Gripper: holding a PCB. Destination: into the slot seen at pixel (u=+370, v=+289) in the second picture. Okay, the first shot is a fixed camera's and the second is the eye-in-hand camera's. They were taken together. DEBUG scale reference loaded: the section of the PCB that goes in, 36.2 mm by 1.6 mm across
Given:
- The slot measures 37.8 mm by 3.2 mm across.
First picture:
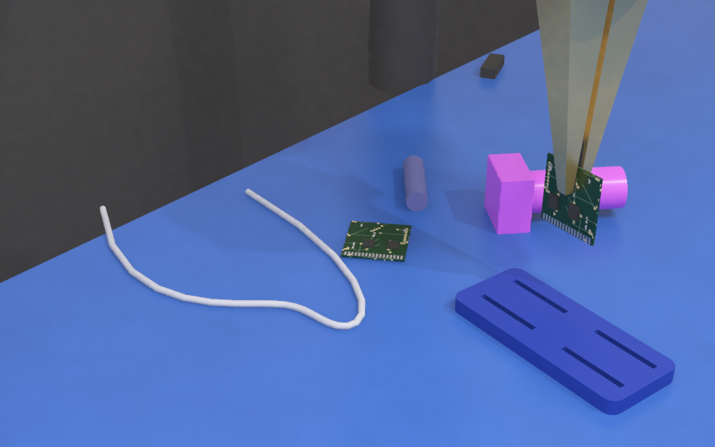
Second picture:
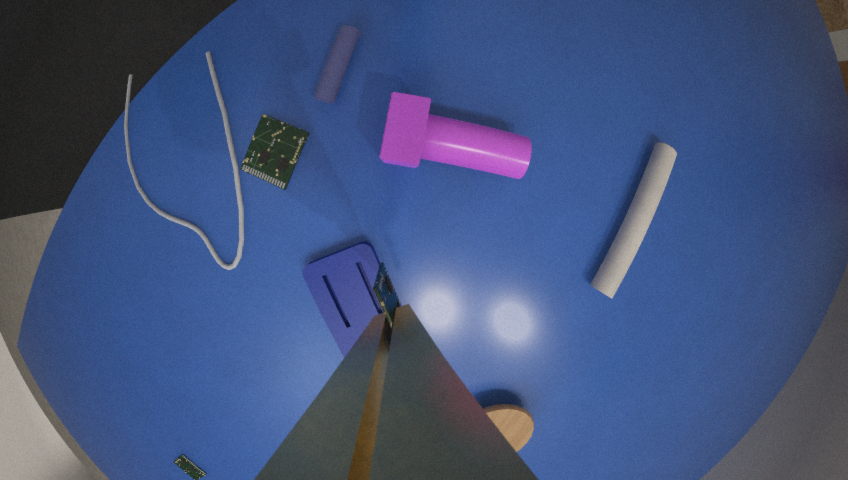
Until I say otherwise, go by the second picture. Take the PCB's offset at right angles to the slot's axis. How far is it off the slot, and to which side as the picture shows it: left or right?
14.2 mm to the right
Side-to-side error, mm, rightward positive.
14.2 mm
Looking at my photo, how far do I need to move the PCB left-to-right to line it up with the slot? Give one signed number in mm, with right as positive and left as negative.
-14.2 mm
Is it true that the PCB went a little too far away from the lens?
No
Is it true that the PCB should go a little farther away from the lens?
Yes
